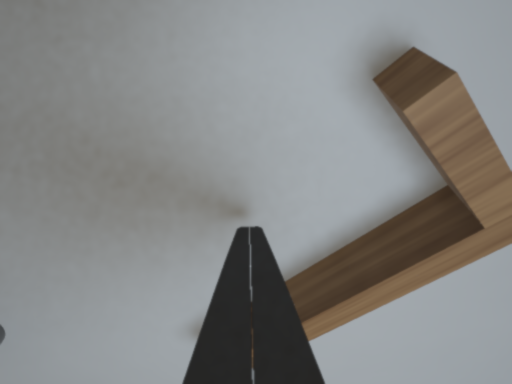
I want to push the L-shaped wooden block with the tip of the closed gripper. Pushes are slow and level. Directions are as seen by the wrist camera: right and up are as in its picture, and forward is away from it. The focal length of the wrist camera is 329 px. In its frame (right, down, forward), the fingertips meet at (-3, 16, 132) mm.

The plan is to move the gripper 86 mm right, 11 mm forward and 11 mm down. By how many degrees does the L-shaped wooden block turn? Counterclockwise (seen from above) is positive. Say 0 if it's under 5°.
-16
